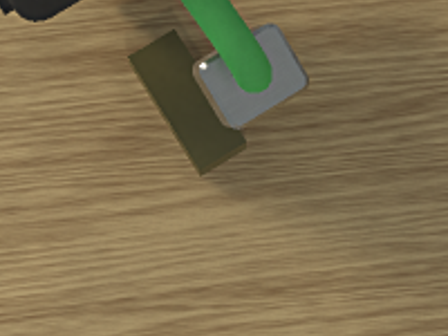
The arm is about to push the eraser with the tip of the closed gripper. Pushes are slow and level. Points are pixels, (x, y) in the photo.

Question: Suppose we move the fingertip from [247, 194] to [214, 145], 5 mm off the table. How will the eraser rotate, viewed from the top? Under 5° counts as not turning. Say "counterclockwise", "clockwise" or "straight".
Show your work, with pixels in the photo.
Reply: In the photo, it goes mostly up.
The center of mass is at [187, 102].
The push's line passes through the center of mass.
Pushing up, through the center of mass, slides it with almost no turn.
Answer: straight
